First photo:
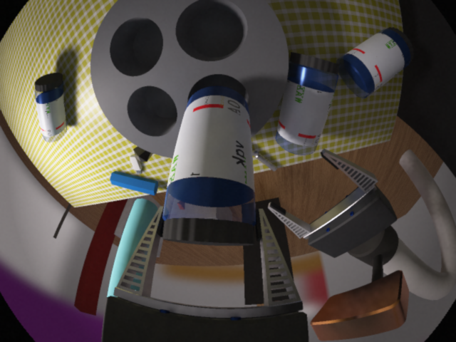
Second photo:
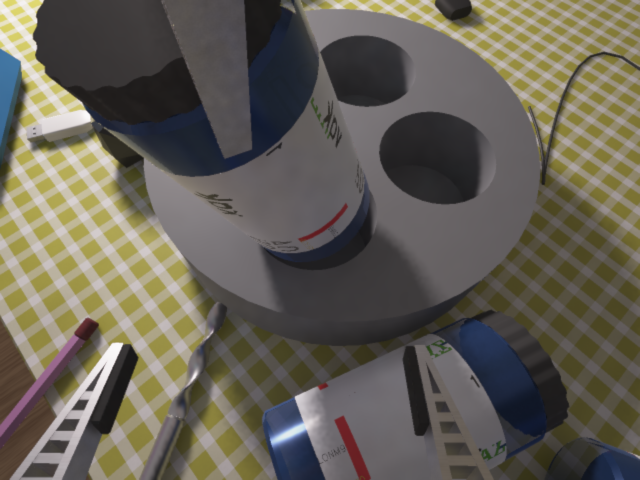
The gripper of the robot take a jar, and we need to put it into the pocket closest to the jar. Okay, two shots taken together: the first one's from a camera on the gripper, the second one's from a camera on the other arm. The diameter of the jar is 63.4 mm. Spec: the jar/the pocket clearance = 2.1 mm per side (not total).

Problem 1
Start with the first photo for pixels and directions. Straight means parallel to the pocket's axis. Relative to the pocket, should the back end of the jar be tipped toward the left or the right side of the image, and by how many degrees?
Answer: Toward the left side, 3 degrees
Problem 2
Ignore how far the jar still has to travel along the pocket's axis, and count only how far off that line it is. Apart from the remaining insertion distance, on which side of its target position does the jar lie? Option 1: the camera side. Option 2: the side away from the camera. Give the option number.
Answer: 2
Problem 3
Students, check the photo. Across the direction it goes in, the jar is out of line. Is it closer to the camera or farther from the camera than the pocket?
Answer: Farther
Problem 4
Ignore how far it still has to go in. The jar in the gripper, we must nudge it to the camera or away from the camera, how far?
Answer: To the camera, 3.0 mm.
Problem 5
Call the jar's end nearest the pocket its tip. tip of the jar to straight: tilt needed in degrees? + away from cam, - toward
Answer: +18°
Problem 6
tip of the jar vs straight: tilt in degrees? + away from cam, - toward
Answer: -18°
